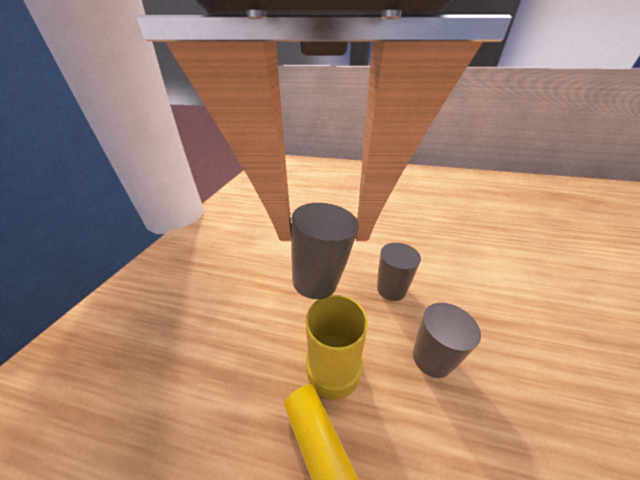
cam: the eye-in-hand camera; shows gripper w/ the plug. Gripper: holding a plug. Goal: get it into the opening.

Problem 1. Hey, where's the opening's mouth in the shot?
(336, 319)

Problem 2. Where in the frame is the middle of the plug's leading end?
(315, 280)

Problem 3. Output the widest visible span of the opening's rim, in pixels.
58 px

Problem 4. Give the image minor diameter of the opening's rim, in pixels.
51 px

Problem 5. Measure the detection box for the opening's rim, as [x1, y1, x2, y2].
[307, 296, 365, 347]

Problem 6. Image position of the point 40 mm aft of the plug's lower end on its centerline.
(324, 228)

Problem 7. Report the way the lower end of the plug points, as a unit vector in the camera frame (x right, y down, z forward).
[-0.14, 0.79, 0.60]

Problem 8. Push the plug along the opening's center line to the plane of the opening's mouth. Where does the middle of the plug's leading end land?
(315, 290)

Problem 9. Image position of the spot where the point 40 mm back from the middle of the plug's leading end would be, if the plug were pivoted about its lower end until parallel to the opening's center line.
(313, 228)

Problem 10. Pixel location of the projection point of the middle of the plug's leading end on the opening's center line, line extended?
(337, 309)

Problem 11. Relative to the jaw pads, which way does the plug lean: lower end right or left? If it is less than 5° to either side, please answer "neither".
left

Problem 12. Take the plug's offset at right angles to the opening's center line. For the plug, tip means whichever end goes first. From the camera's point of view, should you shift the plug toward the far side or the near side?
The near side

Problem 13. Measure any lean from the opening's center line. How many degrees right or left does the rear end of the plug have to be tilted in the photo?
8° left.

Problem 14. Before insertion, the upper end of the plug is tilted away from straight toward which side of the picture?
Right
